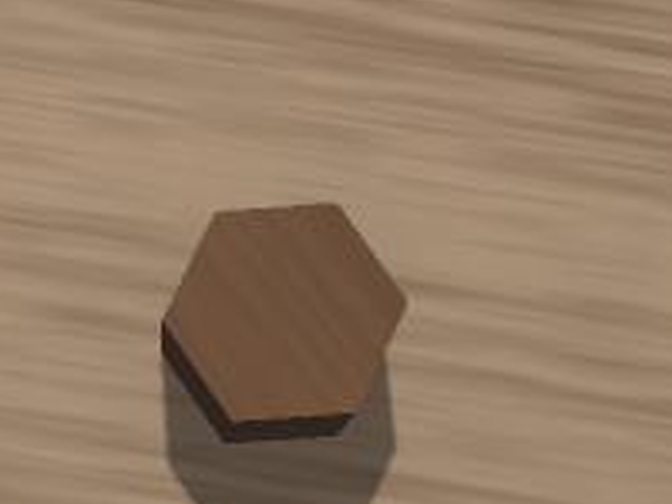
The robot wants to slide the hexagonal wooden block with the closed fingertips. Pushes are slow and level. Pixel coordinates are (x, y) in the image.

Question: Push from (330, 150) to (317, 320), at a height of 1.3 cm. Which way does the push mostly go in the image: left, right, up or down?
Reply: down

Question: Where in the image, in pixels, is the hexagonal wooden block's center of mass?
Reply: (278, 328)

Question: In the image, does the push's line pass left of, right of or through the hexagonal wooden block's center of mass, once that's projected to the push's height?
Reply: Right of it

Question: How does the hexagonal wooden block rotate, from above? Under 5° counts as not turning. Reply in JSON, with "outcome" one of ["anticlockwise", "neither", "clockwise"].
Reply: {"outcome": "clockwise"}
